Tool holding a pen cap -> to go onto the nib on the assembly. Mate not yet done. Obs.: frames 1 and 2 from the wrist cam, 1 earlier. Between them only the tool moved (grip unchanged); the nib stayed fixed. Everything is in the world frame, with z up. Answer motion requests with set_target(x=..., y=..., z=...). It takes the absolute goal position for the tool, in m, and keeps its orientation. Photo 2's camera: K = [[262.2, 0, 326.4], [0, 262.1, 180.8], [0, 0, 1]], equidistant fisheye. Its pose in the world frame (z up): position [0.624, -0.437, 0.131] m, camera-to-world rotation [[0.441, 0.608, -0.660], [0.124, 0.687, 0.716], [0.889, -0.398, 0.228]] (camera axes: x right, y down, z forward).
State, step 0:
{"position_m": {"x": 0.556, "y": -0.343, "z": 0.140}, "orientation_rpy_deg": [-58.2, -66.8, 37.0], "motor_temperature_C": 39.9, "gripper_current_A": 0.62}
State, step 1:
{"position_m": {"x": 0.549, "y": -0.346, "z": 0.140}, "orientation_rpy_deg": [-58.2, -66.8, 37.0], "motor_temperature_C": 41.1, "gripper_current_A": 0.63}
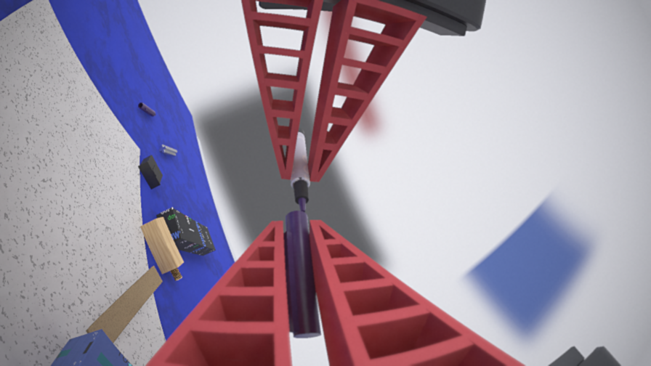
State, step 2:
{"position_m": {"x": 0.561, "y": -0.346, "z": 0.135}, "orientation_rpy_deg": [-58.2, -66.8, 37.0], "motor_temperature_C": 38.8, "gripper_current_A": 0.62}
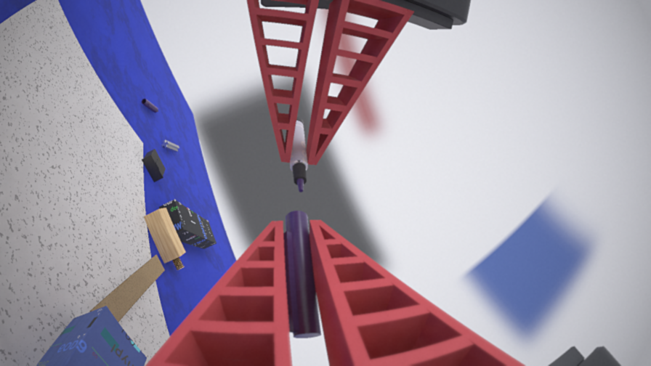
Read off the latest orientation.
[-58.2, -66.8, 37.0]
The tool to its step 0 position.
set_target(x=0.556, y=-0.343, z=0.140)
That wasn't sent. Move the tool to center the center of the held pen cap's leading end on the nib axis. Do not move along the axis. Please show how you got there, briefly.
Now at {"x": 0.561, "y": -0.346, "z": 0.135}
Move by {"x": 0.001, "y": -0.001, "z": 0.003}
x: 0.561 + 0.001 = 0.562
y: -0.346 - 0.001 = -0.347
z: 0.135 + 0.003 = 0.138
Answer: set_target(x=0.562, y=-0.347, z=0.138)
